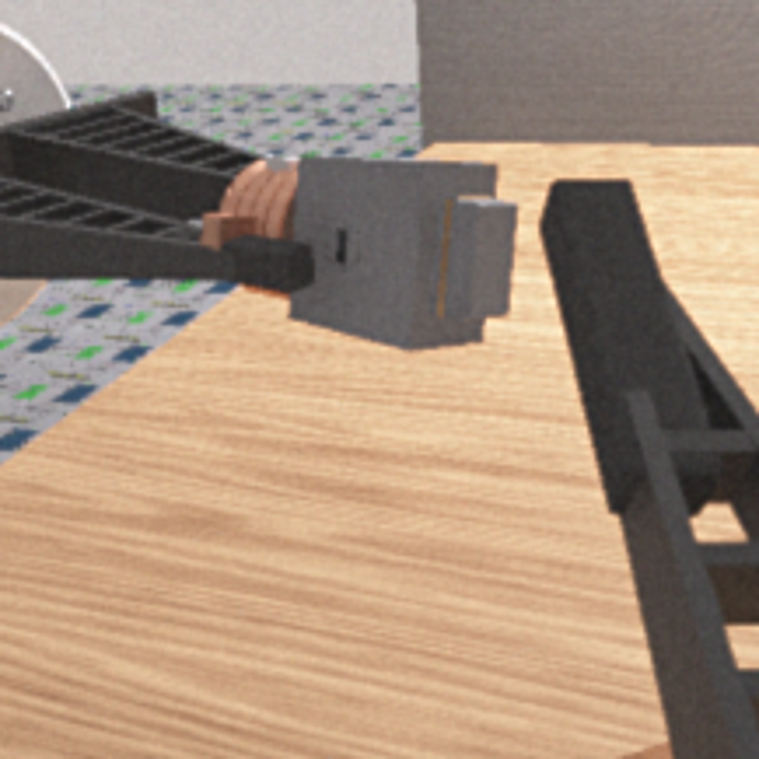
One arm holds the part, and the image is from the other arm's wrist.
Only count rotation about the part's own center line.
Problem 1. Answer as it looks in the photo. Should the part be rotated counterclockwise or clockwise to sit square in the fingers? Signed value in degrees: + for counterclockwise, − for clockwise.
13.3
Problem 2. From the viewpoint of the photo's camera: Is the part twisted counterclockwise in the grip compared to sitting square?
No
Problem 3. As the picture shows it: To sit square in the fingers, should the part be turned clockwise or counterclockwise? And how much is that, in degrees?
Counterclockwise, 13.3°
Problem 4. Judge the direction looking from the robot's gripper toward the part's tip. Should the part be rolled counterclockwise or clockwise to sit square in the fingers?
Clockwise
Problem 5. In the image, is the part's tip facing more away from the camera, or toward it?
Toward
